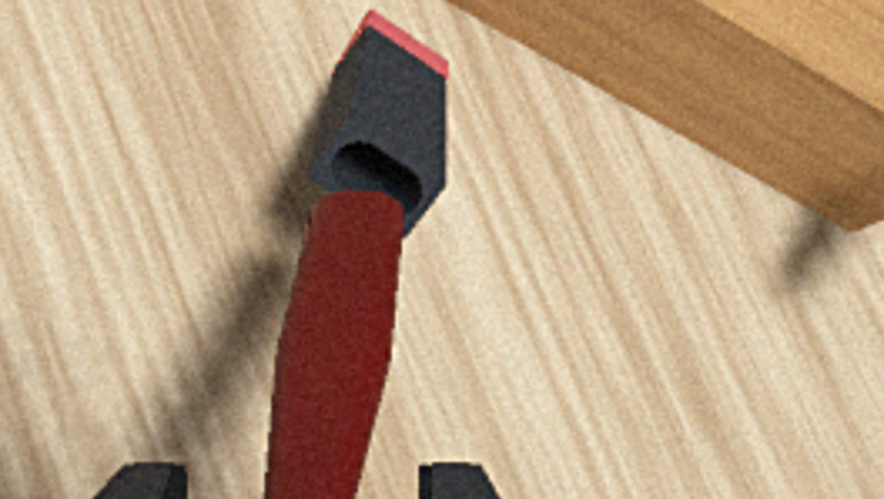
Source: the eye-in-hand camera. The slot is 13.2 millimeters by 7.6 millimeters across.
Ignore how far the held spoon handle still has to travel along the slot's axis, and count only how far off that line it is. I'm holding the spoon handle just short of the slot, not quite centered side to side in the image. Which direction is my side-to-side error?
Leftward.
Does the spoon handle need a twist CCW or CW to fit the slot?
It needs a 35.6° twist CW.
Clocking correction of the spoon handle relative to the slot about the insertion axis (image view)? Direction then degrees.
CW 35.6 deg
